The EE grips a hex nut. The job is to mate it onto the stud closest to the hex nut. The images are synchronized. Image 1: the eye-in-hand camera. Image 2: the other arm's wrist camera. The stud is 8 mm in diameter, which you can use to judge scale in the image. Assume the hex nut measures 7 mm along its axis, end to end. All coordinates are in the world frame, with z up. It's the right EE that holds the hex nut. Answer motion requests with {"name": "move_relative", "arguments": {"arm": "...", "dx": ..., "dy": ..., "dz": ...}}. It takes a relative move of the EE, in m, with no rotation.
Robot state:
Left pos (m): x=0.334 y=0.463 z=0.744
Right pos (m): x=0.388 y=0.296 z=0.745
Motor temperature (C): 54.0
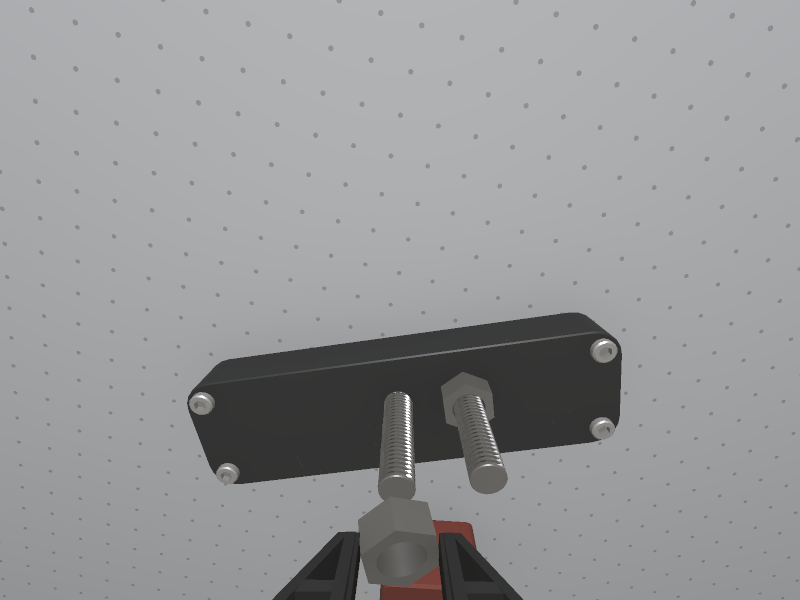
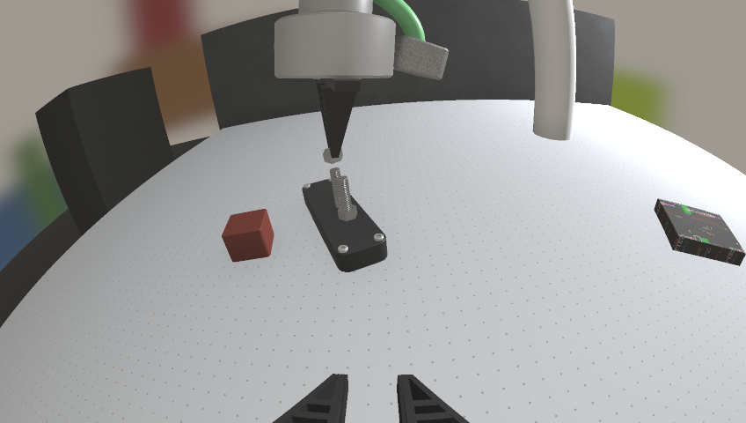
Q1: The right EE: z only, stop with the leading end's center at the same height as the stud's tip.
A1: {"name": "move_relative", "arguments": {"arm": "right", "dx": 0.000, "dy": 0.000, "dz": -0.008}}
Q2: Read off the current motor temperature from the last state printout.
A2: 54.0 C
